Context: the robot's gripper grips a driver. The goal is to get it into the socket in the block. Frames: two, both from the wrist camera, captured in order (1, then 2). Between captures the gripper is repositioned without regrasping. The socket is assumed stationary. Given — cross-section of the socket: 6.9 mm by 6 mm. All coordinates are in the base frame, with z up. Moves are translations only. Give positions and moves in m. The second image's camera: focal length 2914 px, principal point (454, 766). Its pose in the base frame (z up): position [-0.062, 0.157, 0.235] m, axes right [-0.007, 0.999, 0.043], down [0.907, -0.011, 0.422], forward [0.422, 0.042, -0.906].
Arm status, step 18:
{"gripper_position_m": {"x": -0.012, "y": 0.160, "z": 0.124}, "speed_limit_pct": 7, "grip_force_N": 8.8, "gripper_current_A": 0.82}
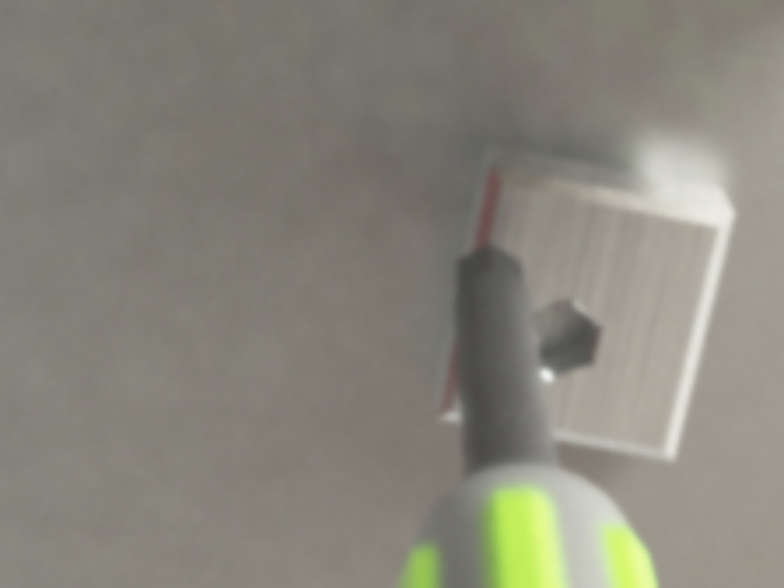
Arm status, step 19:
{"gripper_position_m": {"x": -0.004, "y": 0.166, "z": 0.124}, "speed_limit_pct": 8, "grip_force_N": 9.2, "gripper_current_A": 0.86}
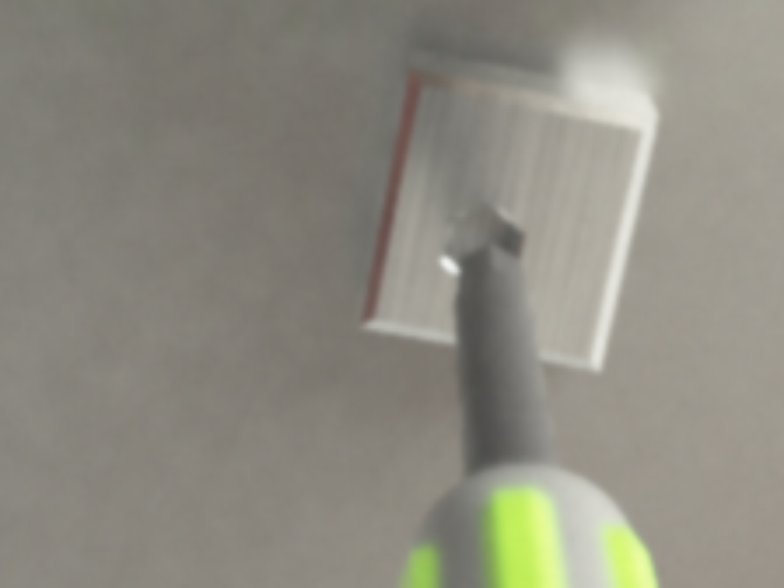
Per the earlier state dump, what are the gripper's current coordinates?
{"x": -0.004, "y": 0.166, "z": 0.124}

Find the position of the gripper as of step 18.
{"x": -0.012, "y": 0.160, "z": 0.124}

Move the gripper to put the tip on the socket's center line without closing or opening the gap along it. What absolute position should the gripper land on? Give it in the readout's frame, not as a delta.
{"x": -0.004, "y": 0.166, "z": 0.124}

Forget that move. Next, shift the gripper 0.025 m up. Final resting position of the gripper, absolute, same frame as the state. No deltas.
{"x": -0.004, "y": 0.166, "z": 0.149}

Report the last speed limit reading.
8%
